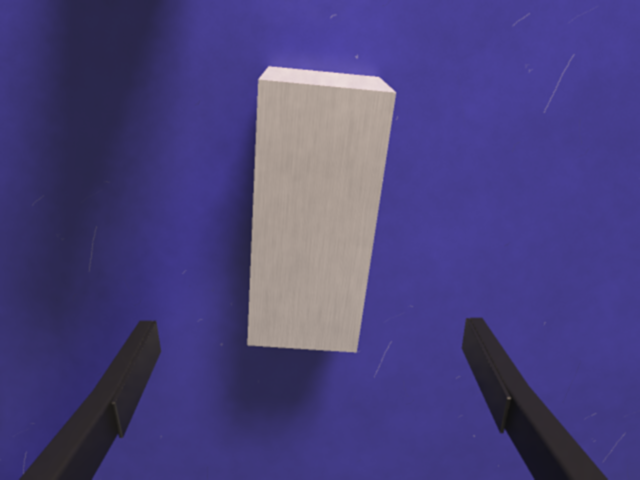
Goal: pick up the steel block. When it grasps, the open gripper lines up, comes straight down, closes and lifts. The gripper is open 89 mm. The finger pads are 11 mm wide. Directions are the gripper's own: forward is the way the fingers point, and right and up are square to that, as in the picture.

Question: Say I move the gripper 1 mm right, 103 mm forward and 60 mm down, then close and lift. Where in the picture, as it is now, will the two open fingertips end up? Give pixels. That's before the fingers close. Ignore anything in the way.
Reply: [230, 314] and [397, 313]

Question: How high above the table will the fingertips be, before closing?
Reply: 16 mm

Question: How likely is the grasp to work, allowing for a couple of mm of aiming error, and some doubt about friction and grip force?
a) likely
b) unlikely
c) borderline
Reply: b
